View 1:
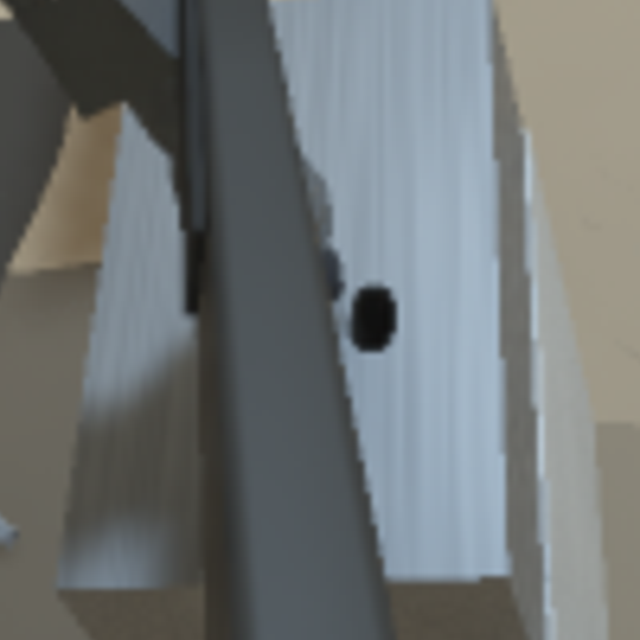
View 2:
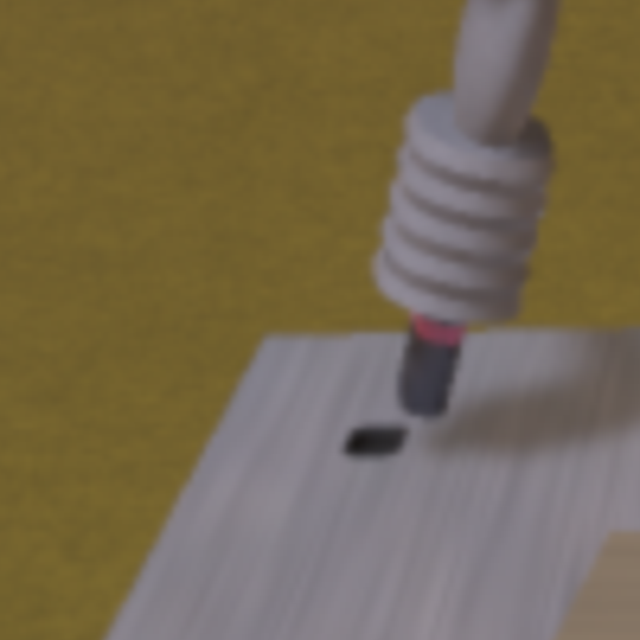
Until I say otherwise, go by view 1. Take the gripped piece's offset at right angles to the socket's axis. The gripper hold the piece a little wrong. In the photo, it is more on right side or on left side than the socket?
Left side
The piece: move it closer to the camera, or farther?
Closer
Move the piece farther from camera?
No
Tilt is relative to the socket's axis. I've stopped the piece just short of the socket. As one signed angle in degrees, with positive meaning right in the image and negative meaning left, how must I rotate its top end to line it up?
14°
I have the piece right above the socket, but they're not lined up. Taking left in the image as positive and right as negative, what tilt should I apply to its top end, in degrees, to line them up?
-14°
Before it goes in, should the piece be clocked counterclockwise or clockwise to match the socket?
clockwise
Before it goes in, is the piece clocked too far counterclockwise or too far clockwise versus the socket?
counterclockwise
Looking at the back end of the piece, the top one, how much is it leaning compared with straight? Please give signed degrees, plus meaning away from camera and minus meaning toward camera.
+8°
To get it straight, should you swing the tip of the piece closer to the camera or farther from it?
farther
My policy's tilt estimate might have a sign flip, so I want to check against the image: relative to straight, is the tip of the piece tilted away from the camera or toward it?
The tip is tilted toward the camera.
